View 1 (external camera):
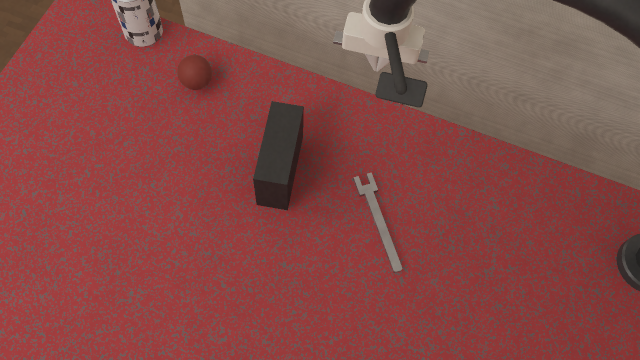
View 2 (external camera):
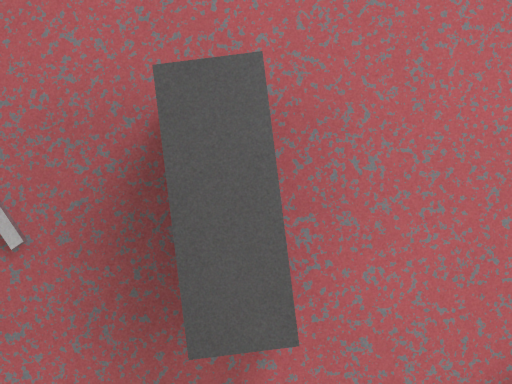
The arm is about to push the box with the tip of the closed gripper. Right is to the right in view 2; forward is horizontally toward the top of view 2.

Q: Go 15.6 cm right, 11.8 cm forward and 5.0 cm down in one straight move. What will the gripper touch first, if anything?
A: Nothing
